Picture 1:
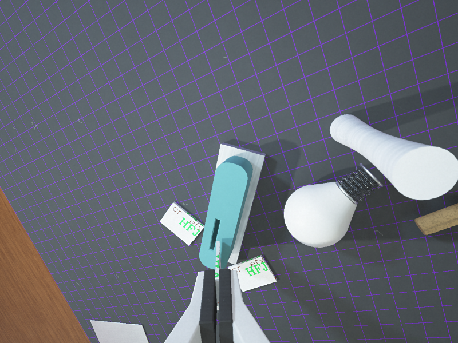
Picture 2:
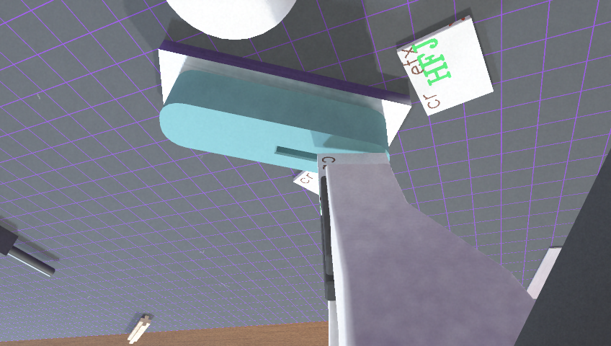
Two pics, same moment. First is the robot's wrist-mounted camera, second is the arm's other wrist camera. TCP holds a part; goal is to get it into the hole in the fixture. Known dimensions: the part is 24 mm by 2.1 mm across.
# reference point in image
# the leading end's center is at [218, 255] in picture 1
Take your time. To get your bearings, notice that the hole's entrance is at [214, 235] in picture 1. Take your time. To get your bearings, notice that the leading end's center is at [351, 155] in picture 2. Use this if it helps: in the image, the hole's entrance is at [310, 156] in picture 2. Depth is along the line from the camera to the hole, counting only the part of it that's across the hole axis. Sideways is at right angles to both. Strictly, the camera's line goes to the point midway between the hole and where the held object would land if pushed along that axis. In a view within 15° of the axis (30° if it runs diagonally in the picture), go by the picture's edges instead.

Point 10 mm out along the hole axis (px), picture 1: [209, 243]
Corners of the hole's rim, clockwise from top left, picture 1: [215, 219], [220, 220], [213, 250], [209, 249]
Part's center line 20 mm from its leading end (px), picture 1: [218, 278]
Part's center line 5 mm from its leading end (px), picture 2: [352, 162]
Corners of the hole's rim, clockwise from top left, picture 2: [277, 147], [344, 160], [342, 165], [275, 152]
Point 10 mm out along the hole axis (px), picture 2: [308, 178]
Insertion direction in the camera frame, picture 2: [0.07, -0.76, 0.65]
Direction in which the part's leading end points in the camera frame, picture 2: [-0.01, -0.53, 0.84]
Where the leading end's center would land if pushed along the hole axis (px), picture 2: [351, 152]
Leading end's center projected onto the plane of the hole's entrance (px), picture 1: [219, 254]

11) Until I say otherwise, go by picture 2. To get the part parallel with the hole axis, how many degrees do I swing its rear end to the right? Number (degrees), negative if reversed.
-5

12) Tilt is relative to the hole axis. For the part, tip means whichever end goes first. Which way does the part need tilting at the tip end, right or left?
Right

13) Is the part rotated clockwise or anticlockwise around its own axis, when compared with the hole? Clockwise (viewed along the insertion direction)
Anticlockwise

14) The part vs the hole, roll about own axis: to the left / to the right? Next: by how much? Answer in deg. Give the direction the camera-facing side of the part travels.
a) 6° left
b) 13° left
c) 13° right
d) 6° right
b

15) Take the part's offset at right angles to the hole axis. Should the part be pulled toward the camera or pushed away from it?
pushed

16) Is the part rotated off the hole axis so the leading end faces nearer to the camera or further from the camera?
Further

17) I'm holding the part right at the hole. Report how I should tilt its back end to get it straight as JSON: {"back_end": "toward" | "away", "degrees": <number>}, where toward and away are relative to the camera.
{"back_end": "away", "degrees": 17}
